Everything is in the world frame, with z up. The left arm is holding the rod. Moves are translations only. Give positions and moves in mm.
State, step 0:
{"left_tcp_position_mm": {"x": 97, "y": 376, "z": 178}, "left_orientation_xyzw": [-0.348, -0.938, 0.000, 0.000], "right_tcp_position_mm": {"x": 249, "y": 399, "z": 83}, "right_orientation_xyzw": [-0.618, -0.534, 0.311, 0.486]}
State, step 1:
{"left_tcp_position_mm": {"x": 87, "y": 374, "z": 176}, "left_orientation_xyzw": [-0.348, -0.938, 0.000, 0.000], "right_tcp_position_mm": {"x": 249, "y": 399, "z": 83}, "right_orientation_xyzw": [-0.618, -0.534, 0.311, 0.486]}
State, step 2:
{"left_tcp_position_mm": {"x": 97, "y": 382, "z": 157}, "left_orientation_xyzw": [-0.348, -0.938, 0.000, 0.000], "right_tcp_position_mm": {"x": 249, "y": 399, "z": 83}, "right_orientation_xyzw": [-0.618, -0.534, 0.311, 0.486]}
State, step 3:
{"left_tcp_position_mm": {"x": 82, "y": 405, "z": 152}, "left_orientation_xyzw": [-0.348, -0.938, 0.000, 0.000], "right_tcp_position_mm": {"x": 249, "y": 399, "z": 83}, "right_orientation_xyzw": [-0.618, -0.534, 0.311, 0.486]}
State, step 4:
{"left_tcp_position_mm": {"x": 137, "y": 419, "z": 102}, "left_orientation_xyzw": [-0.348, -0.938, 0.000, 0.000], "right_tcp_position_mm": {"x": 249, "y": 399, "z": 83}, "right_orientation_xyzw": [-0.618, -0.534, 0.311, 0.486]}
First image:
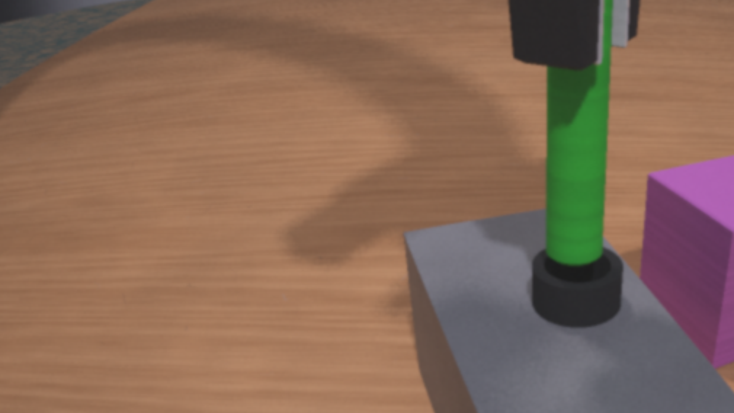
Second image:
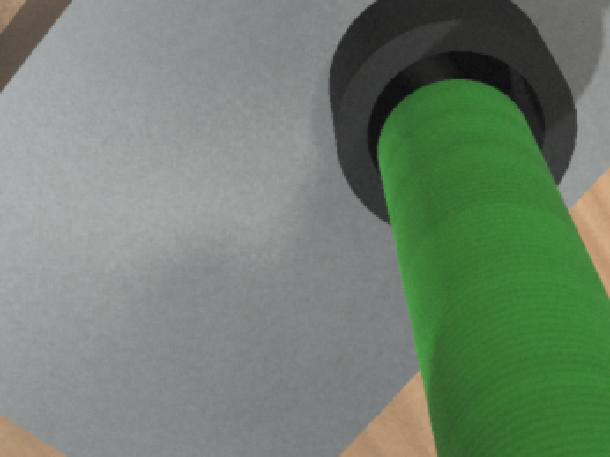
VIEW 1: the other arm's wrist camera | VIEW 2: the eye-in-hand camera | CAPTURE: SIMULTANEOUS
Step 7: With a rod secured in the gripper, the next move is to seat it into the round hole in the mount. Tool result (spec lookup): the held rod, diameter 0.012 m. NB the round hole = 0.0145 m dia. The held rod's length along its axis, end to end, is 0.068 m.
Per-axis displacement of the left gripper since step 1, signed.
{"x": 50, "y": 45, "z": -74}
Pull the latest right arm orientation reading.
[-0.618, -0.534, 0.311, 0.486]
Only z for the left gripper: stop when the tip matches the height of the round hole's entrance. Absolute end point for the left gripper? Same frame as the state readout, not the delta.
{"x": 137, "y": 419, "z": 99}
